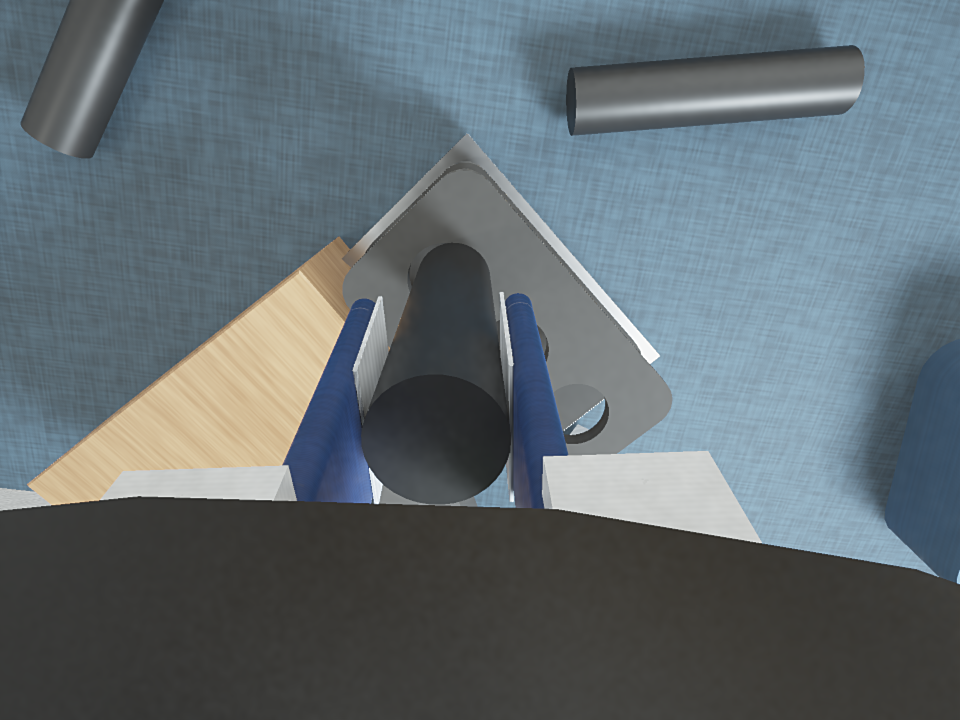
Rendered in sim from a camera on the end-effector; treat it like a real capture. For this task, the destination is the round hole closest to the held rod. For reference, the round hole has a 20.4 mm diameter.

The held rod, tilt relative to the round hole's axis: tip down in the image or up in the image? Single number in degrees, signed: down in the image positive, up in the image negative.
0
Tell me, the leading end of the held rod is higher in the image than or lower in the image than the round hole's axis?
Higher
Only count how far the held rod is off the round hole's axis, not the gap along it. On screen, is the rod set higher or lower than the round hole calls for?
higher
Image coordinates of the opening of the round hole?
(444, 280)
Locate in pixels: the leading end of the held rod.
(453, 279)
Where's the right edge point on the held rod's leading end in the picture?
(490, 279)
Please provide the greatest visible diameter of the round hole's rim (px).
75
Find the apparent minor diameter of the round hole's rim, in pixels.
73
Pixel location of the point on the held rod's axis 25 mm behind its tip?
(450, 306)
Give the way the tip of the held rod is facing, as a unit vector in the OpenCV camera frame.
[-0.02, -0.38, 0.92]
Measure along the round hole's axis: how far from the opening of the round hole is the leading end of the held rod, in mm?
Unclear when looking along the axis: roughly 0 to 4 mm. A look from the side would settle it.
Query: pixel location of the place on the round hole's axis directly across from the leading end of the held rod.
(444, 282)
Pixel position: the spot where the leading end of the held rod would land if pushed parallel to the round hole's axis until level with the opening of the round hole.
(454, 277)
